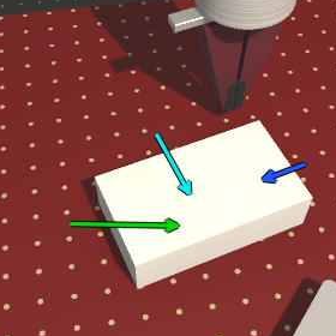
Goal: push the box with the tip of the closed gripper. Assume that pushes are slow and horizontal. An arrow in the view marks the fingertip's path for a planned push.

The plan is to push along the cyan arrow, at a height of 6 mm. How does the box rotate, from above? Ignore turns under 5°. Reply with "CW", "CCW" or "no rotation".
no rotation

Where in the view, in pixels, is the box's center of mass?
[201, 200]

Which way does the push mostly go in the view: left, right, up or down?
down
